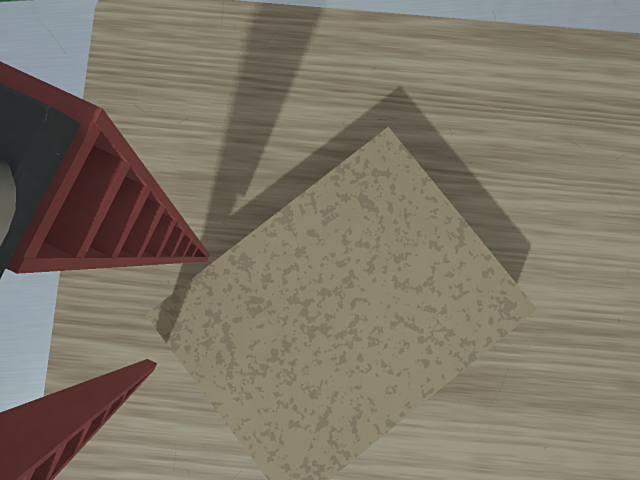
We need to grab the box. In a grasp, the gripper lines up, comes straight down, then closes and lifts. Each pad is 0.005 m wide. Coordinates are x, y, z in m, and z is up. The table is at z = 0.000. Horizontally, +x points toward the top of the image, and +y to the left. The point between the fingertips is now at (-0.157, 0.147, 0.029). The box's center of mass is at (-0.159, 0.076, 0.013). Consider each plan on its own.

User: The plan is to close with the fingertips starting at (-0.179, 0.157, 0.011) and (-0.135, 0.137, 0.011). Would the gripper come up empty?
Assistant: Yes.

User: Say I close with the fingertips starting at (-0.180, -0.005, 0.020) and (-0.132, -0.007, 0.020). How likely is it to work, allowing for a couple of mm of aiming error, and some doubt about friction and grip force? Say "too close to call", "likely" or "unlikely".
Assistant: unlikely

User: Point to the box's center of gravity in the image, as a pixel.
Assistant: (340, 309)

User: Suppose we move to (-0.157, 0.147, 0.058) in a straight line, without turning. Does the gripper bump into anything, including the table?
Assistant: No

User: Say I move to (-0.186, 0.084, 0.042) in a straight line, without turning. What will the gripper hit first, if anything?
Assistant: Nothing
